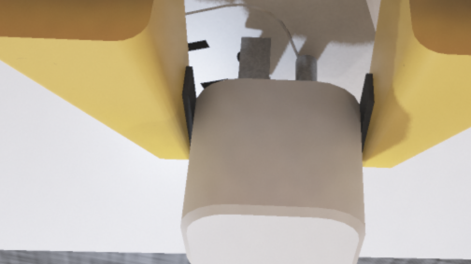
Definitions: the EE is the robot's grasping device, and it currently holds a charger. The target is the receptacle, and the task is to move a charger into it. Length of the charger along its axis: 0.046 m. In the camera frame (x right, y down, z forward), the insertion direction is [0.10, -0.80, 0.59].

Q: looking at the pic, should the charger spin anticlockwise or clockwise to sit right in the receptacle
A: anticlockwise
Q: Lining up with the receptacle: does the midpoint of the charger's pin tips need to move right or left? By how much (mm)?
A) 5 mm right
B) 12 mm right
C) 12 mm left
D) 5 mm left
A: C
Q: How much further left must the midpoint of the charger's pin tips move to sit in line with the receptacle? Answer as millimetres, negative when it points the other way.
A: 12
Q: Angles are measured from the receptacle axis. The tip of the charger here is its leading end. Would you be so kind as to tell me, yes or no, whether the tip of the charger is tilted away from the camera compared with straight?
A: No
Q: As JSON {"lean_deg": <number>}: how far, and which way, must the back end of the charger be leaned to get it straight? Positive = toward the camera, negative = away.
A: {"lean_deg": 2.2}
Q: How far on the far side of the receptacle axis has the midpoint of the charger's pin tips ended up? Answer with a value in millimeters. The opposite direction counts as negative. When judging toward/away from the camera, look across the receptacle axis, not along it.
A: -5
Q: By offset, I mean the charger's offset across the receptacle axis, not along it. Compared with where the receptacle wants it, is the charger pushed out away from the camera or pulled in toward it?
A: Pulled in
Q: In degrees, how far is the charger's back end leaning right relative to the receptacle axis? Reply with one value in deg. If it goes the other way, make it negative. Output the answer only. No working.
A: 4.2
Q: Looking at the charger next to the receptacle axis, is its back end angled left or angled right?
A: Right
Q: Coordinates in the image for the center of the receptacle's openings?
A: [225, 62]
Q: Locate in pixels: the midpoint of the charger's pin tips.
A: [279, 59]
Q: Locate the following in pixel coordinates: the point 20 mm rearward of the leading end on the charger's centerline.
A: [276, 133]
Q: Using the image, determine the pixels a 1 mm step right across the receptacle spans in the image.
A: 4.4
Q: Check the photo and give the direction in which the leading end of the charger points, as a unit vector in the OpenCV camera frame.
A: [0.03, -0.83, 0.55]
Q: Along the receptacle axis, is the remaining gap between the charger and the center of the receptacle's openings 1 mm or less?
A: Yes
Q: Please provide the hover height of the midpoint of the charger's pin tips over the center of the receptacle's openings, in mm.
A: 1
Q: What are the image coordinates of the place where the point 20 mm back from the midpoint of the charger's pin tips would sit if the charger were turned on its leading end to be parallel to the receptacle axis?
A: [270, 130]
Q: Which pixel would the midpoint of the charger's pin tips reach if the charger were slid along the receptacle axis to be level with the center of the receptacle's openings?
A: [280, 56]
